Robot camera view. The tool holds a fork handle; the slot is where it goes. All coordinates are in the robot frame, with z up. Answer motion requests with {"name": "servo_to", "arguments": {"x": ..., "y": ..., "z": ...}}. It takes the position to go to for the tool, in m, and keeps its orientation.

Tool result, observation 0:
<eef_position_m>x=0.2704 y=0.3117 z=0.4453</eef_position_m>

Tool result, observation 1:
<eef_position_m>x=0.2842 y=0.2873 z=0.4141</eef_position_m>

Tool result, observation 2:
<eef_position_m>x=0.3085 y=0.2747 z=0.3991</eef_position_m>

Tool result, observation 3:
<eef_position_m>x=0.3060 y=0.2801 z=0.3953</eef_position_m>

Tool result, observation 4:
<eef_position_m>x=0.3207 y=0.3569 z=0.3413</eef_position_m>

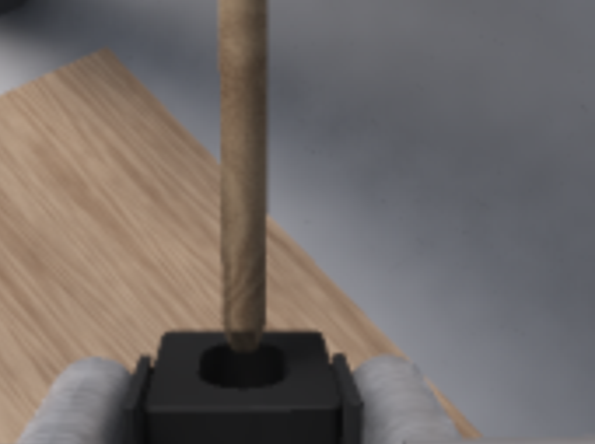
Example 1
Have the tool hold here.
{"name": "servo_to", "arguments": {"x": 0.3207, "y": 0.3569, "z": 0.3413}}

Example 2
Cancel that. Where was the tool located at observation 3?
x=0.3060 y=0.2801 z=0.3953
